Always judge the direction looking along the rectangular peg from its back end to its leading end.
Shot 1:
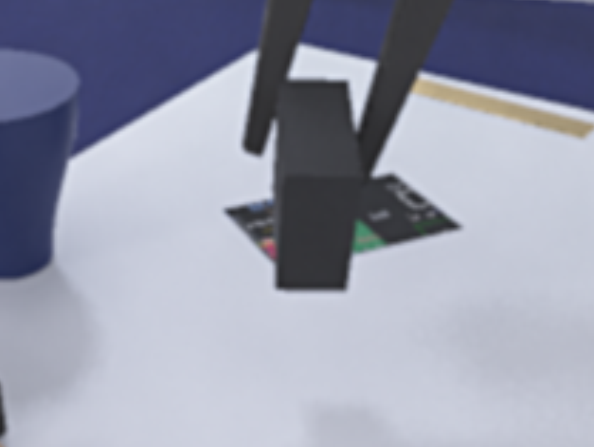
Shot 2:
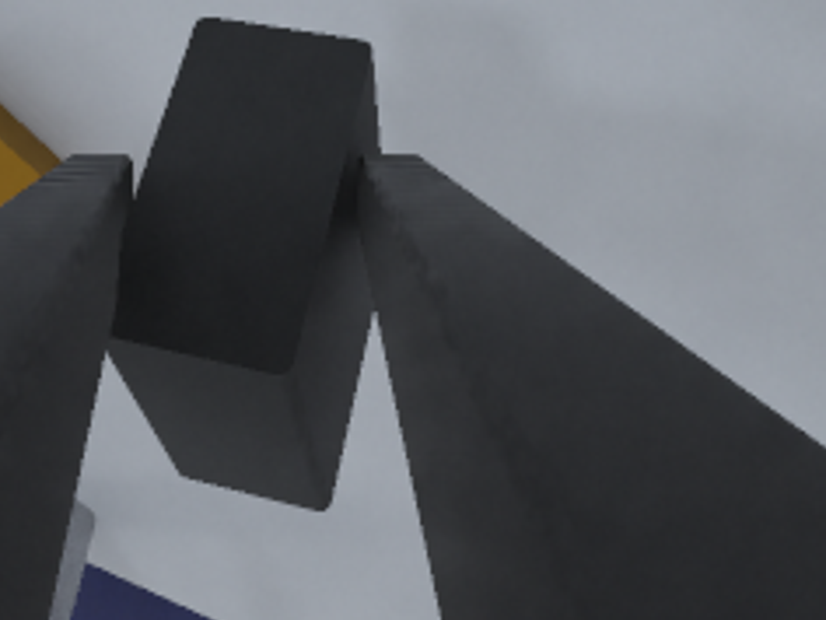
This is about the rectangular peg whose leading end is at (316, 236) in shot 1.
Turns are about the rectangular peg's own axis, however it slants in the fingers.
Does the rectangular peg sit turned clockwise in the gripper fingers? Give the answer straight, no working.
Yes
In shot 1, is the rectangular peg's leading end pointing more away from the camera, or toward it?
Toward
